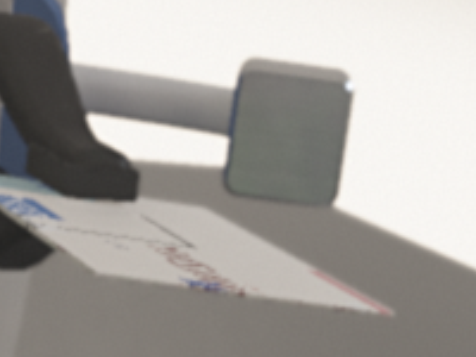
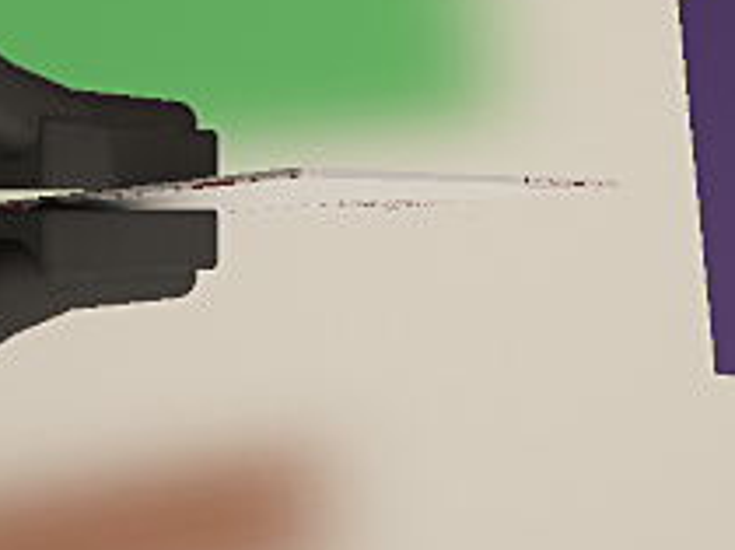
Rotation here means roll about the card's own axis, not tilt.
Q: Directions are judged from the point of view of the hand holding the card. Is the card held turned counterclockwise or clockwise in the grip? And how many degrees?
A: Counterclockwise, 5 degrees
